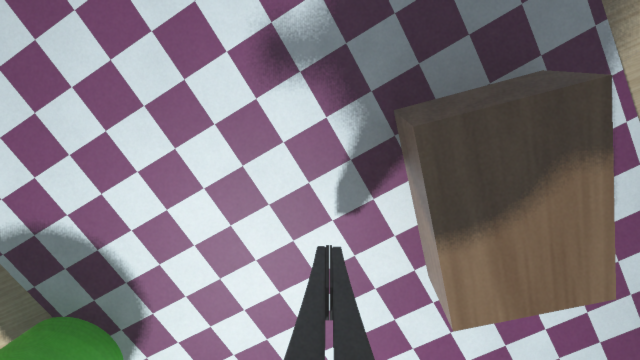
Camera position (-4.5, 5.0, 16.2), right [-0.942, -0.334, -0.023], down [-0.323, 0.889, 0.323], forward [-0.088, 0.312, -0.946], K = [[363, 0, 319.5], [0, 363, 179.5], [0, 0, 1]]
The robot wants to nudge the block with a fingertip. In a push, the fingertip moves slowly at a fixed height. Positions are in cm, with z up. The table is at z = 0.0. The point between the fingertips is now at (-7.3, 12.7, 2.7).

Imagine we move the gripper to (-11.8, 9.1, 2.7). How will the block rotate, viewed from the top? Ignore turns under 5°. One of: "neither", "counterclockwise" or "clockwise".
neither

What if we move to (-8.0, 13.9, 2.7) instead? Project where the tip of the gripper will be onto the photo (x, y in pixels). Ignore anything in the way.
(334, 286)

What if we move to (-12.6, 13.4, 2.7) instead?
(435, 309)
